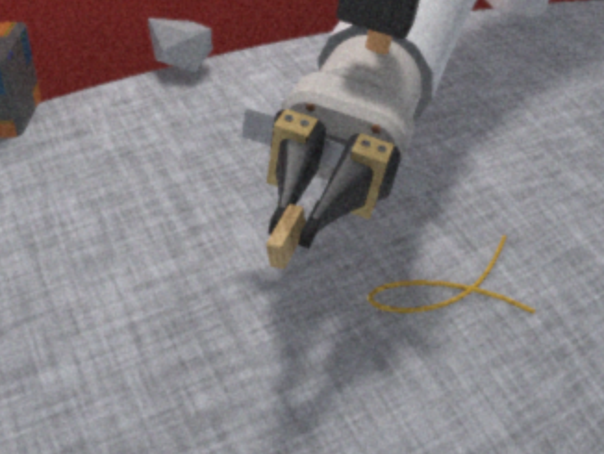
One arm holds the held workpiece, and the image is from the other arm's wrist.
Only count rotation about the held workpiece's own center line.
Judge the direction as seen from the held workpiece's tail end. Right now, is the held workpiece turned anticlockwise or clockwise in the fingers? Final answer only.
clockwise
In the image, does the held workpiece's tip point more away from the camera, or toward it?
toward
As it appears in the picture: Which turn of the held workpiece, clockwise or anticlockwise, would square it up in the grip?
clockwise
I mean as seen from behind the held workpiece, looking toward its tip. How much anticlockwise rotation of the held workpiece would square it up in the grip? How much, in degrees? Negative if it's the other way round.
16.1
